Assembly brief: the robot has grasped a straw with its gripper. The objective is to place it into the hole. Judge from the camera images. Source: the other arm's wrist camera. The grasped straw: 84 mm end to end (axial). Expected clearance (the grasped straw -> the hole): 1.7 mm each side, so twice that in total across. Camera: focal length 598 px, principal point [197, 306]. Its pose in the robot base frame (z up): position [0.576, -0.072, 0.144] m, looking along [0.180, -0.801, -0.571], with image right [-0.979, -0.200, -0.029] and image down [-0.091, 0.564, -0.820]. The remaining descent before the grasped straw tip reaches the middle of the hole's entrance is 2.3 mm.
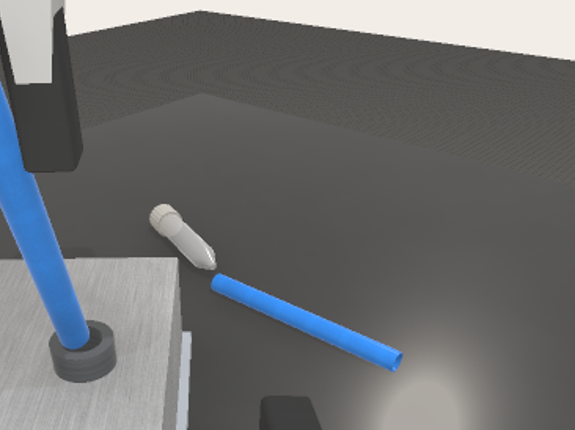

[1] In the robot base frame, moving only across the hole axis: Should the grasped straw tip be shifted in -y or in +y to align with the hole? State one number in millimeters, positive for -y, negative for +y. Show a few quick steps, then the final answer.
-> Move right ≈ 1.6 mm, along [-0.89, -0.45, 0.00]
Move away from the camera ≈ 1.3 mm, along [0.45, -0.89, 0.00]
y: 1.6 × -0.45 + 1.3 × -0.89 = -1.9 mm
So: +1.9

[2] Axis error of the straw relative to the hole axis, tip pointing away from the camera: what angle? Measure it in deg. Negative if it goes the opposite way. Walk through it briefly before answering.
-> If it were straight, the straw would be seen about 54° from end-on
It's seen about 34° from end-on
Its top leans 54 - 34 = 20° toward the camera, so its tip points away from the camera
So: +20

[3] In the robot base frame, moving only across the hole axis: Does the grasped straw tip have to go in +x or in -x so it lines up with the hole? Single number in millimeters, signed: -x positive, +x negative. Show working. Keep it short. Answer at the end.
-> Move right ≈ 1.6 mm, along [-0.89, -0.45, 0.00]
Move away from the camera ≈ 1.3 mm, along [0.45, -0.89, 0.00]
x: 1.6 × -0.89 + 1.3 × 0.45 = -0.8 mm
So: +0.8

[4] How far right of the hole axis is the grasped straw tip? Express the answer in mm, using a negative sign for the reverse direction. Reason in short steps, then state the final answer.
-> Tip at [74, 336], hole at [81, 339]
Gap along the axis ≈ 2.3 mm
Pushed straight in, it lands at [75, 342]
Its miss has a component of 6.2 px left
Scale that way ≈ 3.87 px/mm
Offset = 6.2 / 3.87 = 1.6 mm
So: -1.6

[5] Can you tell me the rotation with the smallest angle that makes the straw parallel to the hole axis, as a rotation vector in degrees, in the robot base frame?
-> [21, 4, 0]

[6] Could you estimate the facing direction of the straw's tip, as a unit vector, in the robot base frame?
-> [0.06, -0.35, -0.93]

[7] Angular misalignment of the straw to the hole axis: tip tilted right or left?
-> Right

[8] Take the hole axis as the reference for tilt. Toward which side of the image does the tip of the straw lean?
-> Right

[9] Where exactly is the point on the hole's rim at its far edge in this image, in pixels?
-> [79, 326]

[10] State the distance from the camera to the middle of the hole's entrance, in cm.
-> 16.2 cm

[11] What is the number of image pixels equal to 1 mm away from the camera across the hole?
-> 2.3

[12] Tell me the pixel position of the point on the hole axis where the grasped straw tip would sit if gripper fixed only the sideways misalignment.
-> [80, 332]

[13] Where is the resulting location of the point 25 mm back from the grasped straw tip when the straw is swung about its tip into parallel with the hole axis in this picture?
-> [59, 252]
